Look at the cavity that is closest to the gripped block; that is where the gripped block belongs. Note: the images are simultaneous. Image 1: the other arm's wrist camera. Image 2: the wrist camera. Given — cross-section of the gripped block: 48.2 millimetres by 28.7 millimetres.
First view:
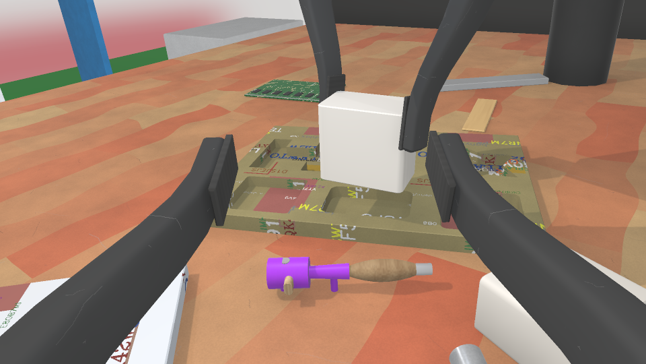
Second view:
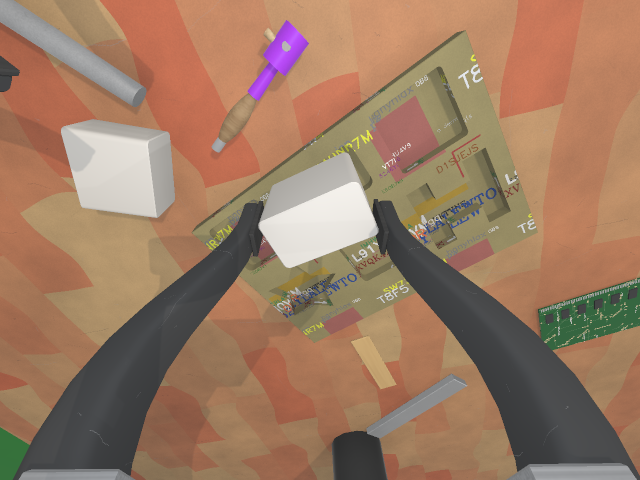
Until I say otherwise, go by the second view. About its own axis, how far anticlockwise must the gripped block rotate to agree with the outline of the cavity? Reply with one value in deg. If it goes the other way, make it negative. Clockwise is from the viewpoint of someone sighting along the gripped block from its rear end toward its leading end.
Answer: +10

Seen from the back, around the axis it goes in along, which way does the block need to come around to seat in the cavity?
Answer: Counterclockwise

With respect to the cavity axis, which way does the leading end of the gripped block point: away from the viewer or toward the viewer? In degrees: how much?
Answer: Toward, 1 degree

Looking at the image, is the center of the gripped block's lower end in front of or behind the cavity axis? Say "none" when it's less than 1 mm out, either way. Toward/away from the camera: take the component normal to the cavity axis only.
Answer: In front

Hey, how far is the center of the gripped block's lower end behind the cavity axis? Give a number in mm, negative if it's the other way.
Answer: -7.5

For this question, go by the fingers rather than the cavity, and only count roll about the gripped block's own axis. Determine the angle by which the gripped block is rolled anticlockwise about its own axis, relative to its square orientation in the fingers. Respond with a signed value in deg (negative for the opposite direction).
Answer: +24

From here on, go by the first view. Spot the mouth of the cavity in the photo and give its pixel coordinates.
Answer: (367, 201)

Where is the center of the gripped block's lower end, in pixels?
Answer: (367, 175)

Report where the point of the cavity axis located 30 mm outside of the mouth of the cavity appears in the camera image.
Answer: (367, 156)

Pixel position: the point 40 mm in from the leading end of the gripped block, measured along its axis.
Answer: (368, 108)

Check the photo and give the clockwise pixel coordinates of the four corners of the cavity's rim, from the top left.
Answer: (332, 185), (413, 191), (408, 219), (319, 211)

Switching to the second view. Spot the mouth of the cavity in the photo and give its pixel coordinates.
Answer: (328, 186)

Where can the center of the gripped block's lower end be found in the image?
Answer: (318, 190)

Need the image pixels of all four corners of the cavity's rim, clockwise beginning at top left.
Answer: (280, 189), (348, 142), (375, 183), (310, 225)

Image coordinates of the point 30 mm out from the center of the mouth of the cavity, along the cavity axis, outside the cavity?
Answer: (331, 206)

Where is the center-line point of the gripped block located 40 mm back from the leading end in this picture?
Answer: (318, 225)

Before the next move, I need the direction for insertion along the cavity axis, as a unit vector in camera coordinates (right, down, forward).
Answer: [-0.02, -0.50, 0.86]

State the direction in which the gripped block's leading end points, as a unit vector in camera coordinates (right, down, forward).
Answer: [0.00, -0.52, 0.86]

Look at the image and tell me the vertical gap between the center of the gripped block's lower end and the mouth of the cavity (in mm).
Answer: 22.4 mm

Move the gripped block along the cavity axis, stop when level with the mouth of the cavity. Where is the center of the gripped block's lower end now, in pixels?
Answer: (317, 177)

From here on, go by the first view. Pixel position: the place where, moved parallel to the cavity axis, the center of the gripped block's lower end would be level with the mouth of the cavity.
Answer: (368, 209)

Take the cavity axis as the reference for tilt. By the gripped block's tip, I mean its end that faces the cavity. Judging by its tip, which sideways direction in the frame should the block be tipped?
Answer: Right

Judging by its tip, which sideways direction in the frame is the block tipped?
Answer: Left
